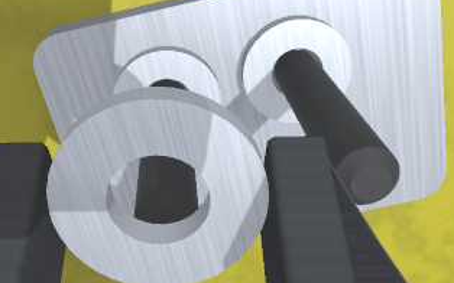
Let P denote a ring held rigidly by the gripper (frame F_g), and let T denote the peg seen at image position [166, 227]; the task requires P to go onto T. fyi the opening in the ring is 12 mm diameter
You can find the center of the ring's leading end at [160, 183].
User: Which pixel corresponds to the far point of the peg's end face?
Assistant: [166, 244]
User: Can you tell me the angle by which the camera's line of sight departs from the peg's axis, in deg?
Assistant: 36
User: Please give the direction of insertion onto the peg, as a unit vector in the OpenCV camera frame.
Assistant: [-0.05, -0.41, 0.91]
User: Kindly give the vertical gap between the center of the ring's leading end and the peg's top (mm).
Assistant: 10.5
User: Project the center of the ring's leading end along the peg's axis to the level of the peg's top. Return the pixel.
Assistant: [161, 144]
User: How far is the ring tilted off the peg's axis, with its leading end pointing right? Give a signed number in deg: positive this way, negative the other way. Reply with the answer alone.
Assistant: 2
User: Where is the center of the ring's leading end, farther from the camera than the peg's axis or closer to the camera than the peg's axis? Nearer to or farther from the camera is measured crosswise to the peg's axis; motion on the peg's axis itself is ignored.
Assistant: closer
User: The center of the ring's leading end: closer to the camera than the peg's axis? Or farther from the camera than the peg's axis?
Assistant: closer
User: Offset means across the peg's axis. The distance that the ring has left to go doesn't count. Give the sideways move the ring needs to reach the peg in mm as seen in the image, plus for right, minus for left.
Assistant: +1.0 mm
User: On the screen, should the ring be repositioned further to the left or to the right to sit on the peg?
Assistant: It should be repositioned further to the right.
